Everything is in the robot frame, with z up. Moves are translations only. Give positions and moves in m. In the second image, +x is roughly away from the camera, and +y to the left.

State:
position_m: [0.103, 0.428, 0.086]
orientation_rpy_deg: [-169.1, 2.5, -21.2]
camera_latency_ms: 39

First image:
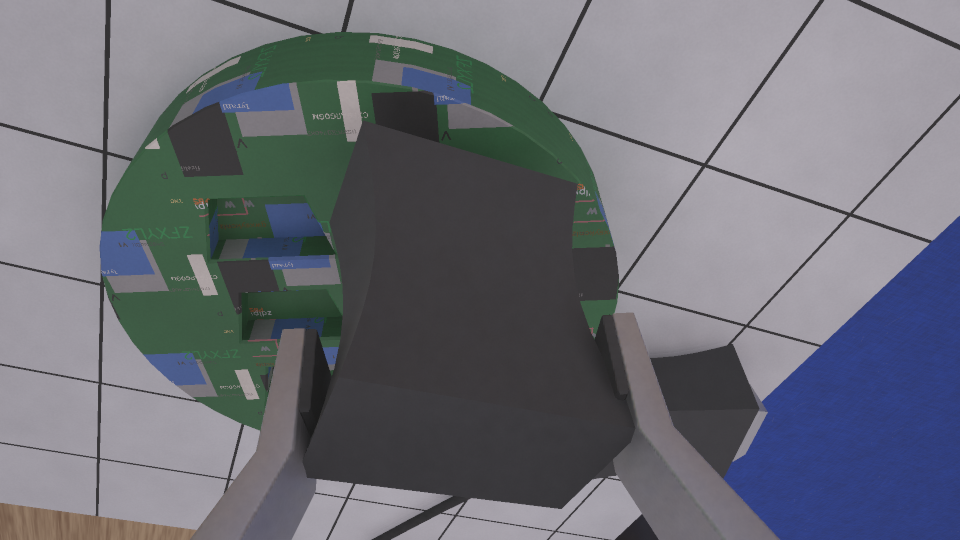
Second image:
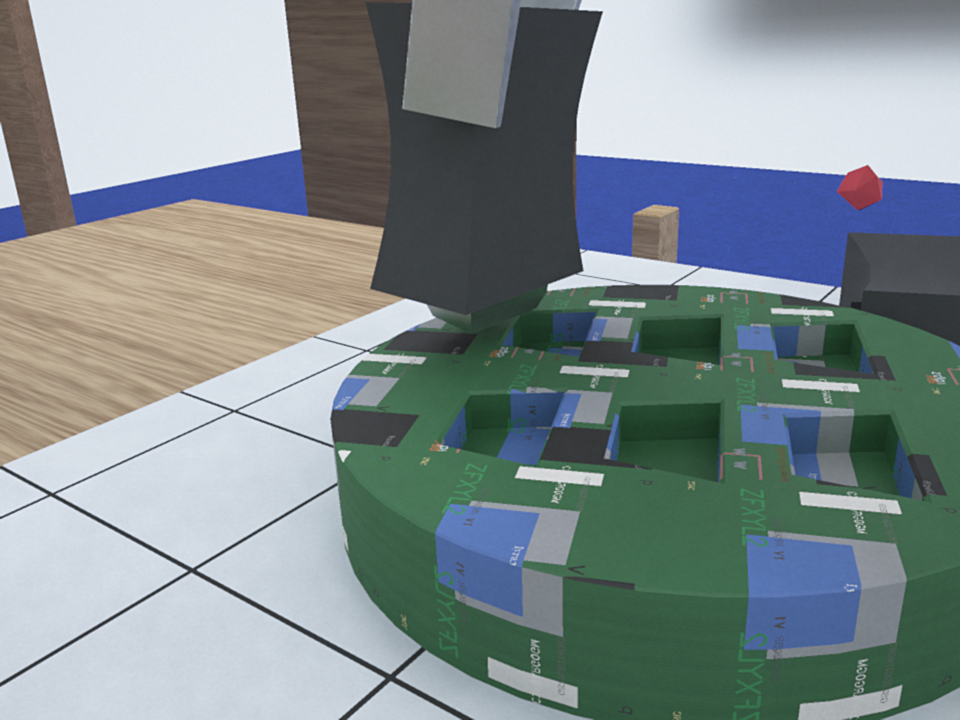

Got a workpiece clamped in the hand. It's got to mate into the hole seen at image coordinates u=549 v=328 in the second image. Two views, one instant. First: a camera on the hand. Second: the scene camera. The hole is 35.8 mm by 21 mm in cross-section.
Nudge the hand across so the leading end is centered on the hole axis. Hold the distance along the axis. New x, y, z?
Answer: [0.101, 0.410, 0.086]

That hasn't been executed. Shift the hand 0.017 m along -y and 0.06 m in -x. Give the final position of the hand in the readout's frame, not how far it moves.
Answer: [0.043, 0.411, 0.086]
